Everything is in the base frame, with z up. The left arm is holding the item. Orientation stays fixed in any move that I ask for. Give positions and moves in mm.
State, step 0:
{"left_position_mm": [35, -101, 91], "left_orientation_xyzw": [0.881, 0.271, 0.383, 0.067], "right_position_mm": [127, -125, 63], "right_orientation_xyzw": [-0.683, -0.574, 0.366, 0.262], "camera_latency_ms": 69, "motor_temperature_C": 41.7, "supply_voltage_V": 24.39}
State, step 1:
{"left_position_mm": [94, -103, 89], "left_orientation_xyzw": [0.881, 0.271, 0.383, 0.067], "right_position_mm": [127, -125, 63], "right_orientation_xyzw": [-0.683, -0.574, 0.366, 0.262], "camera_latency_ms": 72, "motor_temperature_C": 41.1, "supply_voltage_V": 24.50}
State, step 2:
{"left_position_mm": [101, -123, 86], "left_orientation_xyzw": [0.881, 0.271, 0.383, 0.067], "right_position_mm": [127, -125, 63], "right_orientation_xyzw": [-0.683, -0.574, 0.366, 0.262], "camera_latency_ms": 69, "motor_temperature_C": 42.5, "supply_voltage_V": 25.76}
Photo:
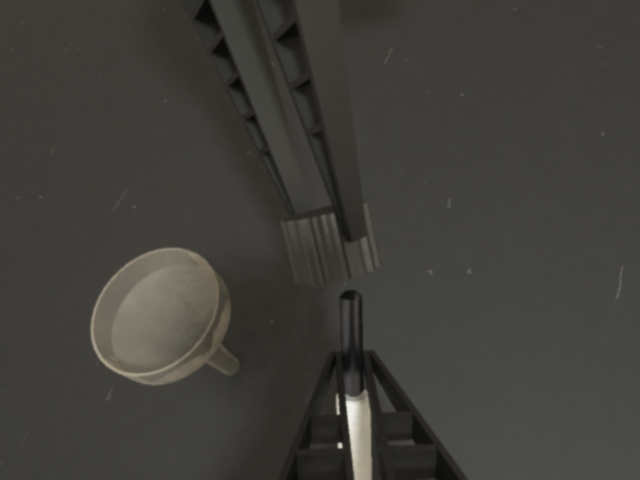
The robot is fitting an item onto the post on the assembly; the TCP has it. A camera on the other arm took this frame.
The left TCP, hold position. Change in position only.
[0, 0, 0]
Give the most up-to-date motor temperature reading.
42.5 C
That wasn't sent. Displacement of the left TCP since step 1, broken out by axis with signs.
[7, -20, -3]
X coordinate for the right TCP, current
127 mm
